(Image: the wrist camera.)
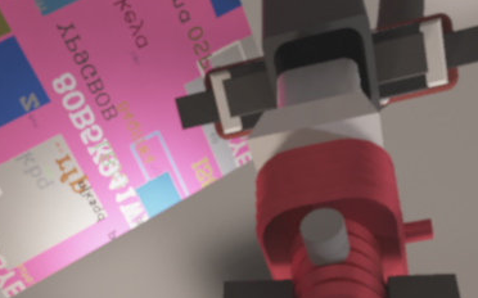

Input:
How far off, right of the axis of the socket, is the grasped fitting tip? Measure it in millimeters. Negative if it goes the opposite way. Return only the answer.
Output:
-1
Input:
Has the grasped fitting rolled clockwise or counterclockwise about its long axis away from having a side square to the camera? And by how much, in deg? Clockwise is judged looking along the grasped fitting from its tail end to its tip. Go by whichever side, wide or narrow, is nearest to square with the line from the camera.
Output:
6 degrees counterclockwise
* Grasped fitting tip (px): [321, 96]
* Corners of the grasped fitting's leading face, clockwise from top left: [276, 72], [353, 55], [363, 118], [293, 133]
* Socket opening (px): [323, 78]
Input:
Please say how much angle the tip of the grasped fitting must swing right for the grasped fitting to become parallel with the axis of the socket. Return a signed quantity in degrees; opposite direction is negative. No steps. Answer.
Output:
-1
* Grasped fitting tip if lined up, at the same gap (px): [324, 85]
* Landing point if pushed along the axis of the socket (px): [320, 90]
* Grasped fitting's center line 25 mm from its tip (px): [328, 170]
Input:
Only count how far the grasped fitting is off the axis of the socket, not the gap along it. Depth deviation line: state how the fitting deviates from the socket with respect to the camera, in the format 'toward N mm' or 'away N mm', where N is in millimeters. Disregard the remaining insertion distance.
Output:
away 3 mm
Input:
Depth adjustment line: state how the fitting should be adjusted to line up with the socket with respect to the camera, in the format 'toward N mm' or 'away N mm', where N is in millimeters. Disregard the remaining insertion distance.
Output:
toward 3 mm
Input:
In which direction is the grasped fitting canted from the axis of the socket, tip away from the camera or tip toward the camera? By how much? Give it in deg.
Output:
10 degrees toward
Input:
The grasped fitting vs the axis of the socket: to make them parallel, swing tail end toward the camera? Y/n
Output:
Yes
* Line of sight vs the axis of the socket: 26 degrees
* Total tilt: 10 degrees
